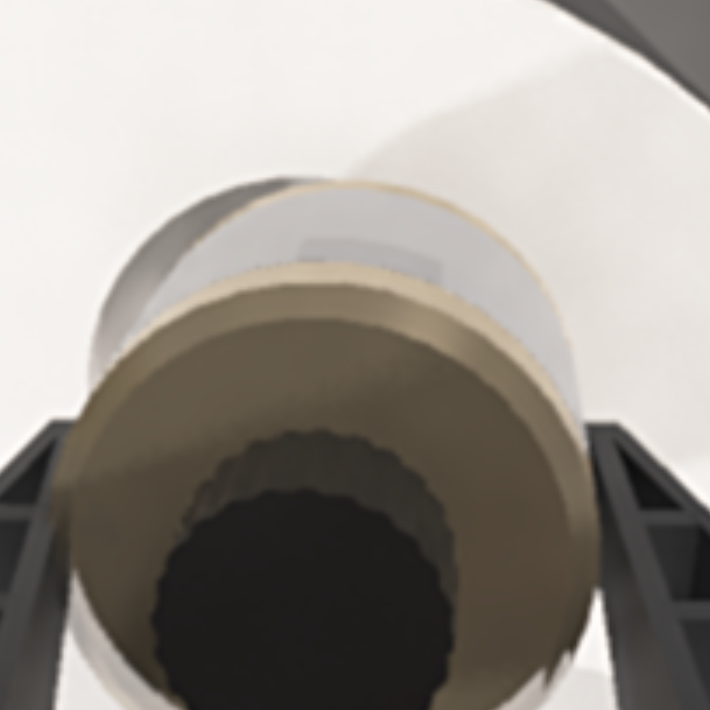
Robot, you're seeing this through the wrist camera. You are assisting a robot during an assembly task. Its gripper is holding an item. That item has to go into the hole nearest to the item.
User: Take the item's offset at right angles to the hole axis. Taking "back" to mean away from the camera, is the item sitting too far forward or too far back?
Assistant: too far forward

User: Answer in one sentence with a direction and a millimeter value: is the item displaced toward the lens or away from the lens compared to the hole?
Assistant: It is displaced 2 mm toward the lens.

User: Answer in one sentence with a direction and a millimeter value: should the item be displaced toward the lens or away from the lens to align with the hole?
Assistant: It should be displaced 2 mm away from the lens.

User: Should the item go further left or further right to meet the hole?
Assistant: left

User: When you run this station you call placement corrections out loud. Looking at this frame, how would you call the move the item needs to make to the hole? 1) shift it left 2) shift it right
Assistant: 1

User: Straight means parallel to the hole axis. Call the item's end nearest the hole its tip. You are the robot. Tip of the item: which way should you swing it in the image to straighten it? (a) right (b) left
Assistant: b

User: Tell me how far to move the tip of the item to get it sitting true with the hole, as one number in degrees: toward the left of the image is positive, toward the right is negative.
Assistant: 5°
